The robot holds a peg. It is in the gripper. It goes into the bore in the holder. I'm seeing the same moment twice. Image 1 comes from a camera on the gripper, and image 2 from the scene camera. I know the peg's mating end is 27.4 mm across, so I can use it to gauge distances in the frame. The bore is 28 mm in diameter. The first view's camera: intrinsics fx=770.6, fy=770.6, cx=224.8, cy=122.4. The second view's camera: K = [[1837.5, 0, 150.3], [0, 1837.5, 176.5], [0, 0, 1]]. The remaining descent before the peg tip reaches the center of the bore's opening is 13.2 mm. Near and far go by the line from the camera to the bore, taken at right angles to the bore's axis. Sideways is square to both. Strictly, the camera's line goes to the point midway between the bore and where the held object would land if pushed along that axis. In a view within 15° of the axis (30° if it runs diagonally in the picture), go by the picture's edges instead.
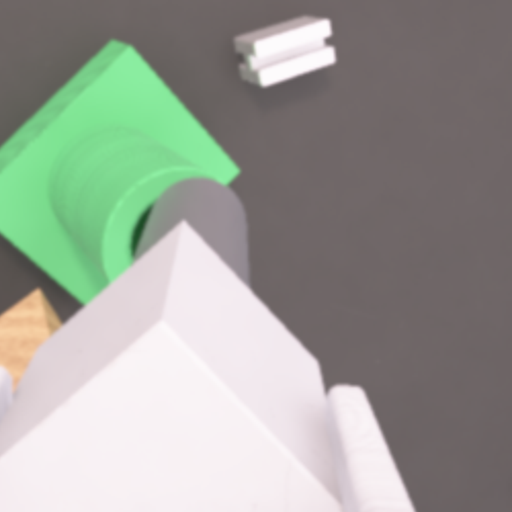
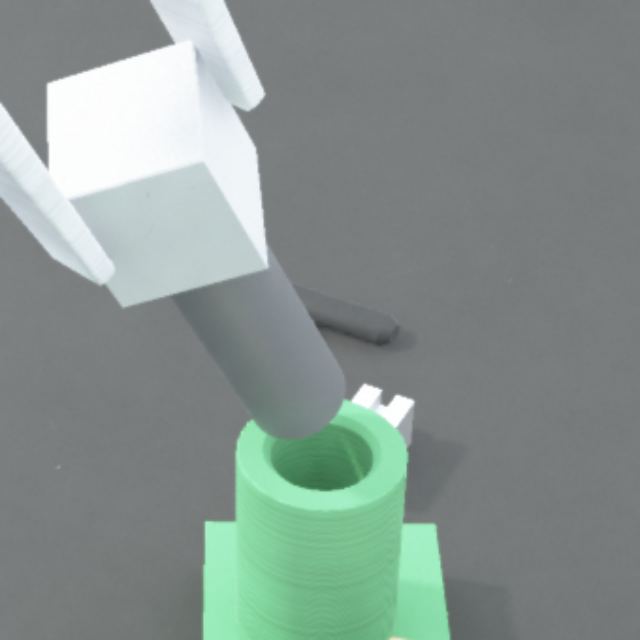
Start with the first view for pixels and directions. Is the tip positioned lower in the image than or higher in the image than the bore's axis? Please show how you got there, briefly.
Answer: Tip at [198, 223], bore at [176, 241]
Gap along the axis ≈ 13.2 mm
Pushed straight in, it lands at [179, 209]
Its miss has a component of 26.8 px toward the top of the picture
Scale that way ≈ 3.35 px/mm
Offset = 26.8 / 3.35 = 8.0 mm
Final answer: higher
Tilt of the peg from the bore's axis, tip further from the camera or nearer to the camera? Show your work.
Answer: Tip at [198, 223]
50 mm back along its center line: [187, 290]
If it were straight, that would be at [289, 293]
The difference has a component of 66.7 px nearer to the camera
At about 3.59 px/mm, that's 66.7 / 3.59 = 18.6 mm
Its rear end leans asin(18.6 / 50) = 22° that way, so its tip points further from the camera
Final answer: further
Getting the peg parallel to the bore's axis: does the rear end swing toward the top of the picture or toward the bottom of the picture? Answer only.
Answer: up
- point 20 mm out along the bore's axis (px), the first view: [204, 265]
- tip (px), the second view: [297, 394]
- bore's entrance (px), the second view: [321, 450]
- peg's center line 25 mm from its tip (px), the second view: [266, 347]
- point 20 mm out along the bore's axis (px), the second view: [324, 392]
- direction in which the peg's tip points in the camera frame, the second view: [0.37, 0.58, 0.72]
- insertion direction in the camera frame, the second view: [0.02, 0.84, 0.54]
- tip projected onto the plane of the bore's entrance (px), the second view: [295, 432]
